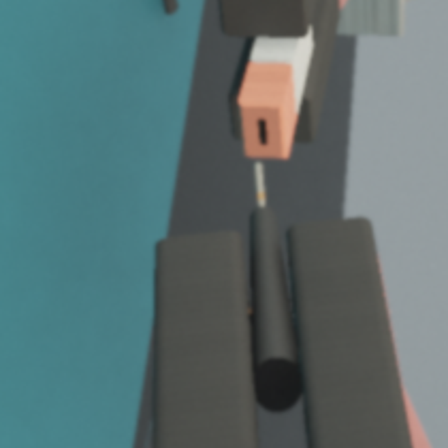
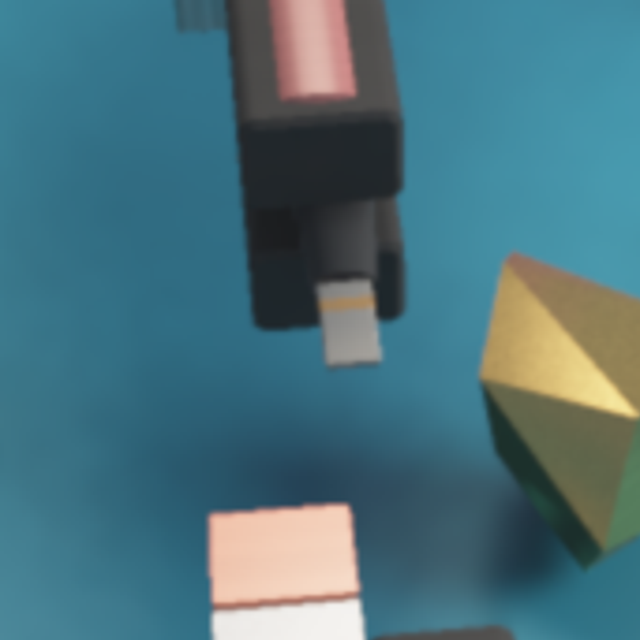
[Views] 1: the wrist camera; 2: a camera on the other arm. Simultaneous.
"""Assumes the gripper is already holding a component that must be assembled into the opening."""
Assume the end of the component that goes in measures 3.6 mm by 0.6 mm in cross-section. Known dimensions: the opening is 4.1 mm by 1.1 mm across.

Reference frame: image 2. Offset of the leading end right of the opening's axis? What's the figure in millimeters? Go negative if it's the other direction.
5.5
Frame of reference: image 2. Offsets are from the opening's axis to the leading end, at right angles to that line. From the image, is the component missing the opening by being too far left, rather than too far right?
No
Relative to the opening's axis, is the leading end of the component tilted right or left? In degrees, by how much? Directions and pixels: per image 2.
Right, 0.5°
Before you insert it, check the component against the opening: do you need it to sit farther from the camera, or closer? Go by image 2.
Farther
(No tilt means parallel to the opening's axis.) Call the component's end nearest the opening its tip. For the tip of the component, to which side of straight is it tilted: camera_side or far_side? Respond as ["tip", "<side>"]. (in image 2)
["tip", "far_side"]
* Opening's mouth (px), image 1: [262, 131]
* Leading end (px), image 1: [259, 175]
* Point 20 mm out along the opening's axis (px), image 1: [231, 252]
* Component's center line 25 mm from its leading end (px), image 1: [275, 359]
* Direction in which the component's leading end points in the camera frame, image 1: [-0.14, -0.55, 0.82]
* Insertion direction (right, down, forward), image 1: [0.09, -0.55, 0.83]
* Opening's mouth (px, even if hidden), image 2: [281, 539]
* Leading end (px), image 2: [353, 364]
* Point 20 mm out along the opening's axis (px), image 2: [267, 345]
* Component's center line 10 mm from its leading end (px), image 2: [339, 254]
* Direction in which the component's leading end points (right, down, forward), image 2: [0.12, 0.72, -0.68]
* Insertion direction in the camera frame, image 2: [0.10, 0.55, -0.83]
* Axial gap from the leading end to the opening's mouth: 14.0 mm
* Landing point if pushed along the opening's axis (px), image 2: [370, 502]
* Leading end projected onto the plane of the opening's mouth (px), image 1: [279, 95]
